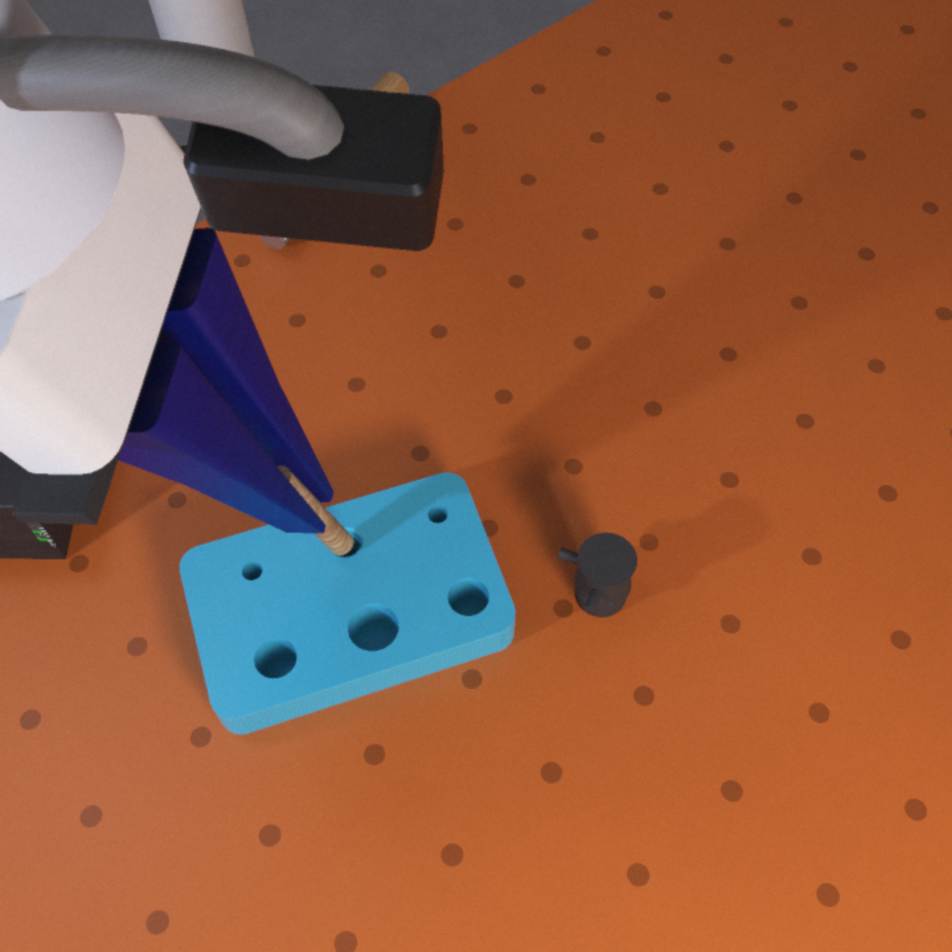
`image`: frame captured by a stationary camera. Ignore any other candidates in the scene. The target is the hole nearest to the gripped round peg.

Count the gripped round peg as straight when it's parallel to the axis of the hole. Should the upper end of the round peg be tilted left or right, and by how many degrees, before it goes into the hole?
Right, 16 degrees

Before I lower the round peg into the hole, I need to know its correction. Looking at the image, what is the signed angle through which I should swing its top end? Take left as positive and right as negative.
-16°

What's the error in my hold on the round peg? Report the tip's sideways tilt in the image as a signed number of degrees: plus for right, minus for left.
16°

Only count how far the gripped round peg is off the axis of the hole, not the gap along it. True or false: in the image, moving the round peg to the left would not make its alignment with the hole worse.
False

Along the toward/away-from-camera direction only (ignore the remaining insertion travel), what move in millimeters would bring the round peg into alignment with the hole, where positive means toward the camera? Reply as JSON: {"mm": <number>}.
{"mm": -2}

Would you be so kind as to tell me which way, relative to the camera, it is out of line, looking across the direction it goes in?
Toward the camera
